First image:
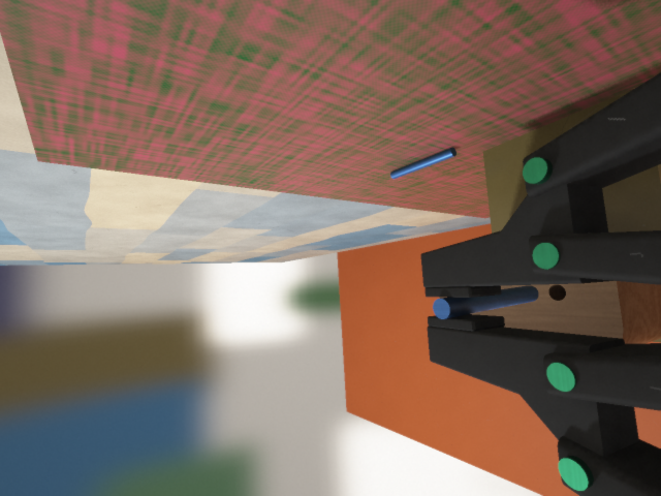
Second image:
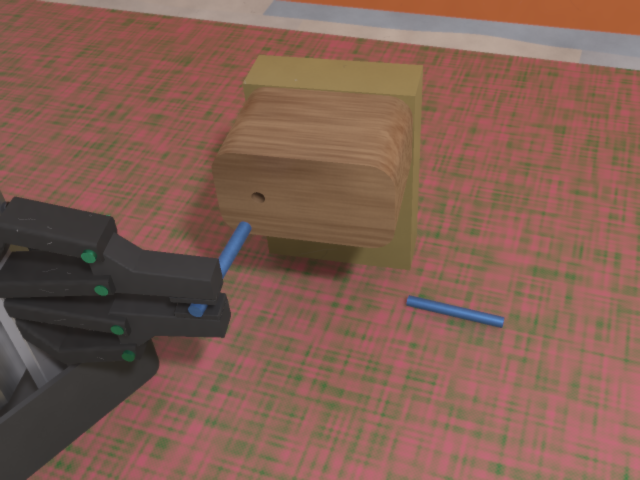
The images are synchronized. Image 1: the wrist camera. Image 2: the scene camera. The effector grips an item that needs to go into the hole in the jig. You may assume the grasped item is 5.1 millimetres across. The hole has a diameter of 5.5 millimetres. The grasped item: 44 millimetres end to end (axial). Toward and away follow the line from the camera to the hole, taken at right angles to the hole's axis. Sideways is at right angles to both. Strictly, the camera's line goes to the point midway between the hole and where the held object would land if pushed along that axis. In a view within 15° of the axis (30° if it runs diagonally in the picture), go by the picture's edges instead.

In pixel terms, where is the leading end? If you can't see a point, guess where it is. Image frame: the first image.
(530, 293)
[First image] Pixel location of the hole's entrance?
(557, 292)
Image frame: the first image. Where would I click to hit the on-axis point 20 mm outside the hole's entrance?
(522, 296)
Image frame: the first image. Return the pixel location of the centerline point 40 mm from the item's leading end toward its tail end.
(450, 307)
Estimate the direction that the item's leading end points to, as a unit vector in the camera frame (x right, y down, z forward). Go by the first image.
[0.83, -0.01, 0.56]
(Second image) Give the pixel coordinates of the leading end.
(245, 226)
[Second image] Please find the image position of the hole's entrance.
(258, 197)
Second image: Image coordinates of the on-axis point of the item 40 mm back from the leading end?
(199, 303)
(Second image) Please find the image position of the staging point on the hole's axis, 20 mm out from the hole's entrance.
(242, 232)
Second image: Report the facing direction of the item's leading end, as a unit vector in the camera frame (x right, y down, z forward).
[0.30, -0.65, 0.70]
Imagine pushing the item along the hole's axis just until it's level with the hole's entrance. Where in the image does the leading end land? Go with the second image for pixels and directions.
(257, 198)
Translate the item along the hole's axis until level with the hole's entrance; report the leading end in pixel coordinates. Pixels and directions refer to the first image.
(557, 290)
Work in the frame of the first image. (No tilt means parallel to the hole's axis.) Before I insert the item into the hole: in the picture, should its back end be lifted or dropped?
Lifted
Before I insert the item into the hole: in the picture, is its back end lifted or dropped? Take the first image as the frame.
Dropped
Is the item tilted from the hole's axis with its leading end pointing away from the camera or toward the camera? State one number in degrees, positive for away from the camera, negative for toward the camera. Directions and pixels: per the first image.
4
